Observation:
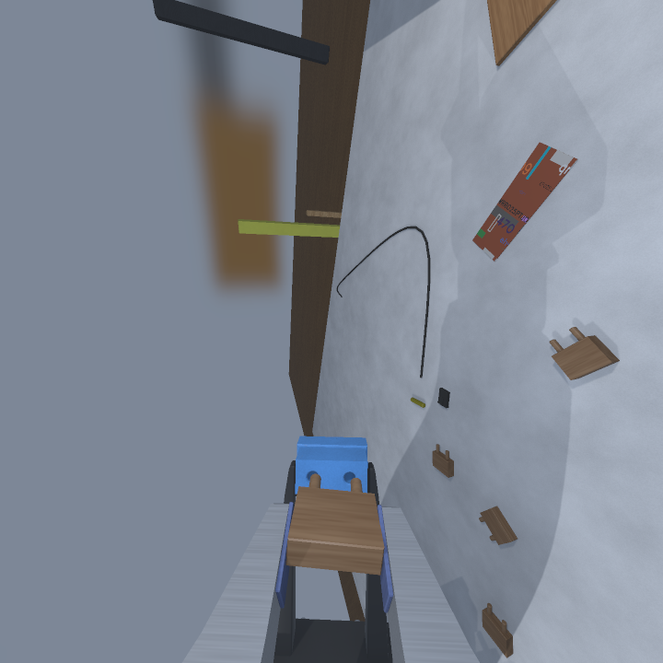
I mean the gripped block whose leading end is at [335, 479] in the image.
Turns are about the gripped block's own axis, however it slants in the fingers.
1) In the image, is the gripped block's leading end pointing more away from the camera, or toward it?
Away
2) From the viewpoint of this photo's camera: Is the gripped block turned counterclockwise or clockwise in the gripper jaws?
Clockwise
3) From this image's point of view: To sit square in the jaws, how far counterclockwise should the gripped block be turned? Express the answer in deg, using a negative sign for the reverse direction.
4
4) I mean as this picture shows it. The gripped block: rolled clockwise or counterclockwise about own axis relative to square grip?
Clockwise
